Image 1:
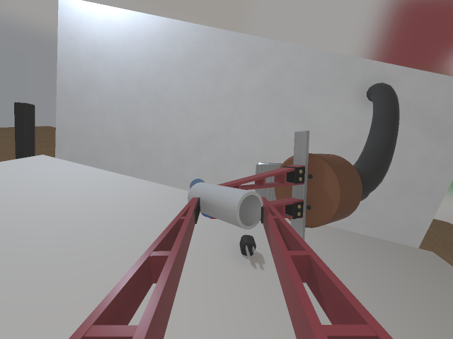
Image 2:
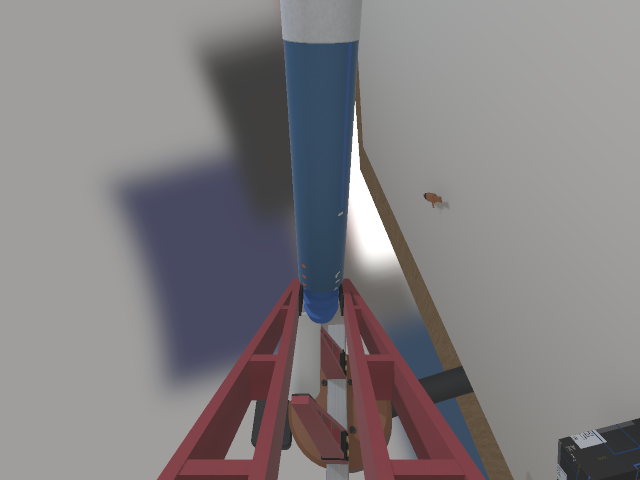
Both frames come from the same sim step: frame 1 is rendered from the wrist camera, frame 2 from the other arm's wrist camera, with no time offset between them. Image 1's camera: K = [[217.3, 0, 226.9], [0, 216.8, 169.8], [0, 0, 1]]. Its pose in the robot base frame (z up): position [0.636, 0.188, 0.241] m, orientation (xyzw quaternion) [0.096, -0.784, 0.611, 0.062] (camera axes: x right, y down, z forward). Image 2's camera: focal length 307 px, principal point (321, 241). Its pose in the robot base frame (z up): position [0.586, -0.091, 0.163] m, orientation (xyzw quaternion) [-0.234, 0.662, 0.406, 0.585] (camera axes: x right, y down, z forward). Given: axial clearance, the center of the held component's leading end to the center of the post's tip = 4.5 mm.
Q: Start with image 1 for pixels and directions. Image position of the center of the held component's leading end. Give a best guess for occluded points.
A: (200, 196)
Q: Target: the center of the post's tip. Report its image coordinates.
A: (210, 208)
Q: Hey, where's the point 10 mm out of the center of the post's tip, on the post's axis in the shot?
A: (213, 212)
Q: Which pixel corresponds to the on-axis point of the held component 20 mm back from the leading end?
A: (217, 201)
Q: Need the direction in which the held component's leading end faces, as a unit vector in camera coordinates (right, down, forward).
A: [-0.64, -0.06, 0.77]
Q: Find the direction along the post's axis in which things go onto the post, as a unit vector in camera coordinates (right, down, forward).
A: [-0.22, -0.08, 0.97]
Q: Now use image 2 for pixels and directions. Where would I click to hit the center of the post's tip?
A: (321, 312)
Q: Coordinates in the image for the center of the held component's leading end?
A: (301, 305)
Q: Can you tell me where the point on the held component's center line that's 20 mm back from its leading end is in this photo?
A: (301, 341)
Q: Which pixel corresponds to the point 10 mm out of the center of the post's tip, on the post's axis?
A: (321, 325)
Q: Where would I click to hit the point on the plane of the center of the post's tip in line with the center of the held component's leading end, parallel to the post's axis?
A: (300, 299)
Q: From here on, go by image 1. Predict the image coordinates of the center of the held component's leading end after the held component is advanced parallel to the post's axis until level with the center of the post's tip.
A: (199, 195)
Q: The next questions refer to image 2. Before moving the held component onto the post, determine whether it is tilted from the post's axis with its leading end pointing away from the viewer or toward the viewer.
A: away
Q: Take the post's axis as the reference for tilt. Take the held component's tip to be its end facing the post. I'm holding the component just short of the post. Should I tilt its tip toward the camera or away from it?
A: Toward the camera.
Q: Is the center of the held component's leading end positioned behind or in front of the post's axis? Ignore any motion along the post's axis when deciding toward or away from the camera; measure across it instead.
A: behind
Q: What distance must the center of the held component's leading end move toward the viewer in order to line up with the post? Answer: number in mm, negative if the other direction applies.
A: 8.7
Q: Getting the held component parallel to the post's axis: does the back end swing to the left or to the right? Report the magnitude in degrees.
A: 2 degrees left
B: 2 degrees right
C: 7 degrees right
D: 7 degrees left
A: B
